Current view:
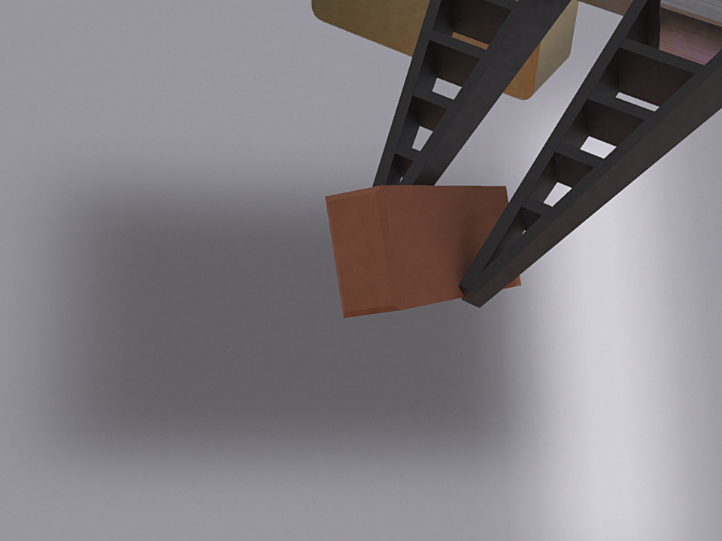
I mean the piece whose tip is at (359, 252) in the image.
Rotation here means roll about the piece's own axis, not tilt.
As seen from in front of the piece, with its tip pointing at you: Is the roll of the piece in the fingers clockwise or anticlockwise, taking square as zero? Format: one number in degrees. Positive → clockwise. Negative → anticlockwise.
-31
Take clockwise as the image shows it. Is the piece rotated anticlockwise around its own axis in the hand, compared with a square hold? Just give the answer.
yes
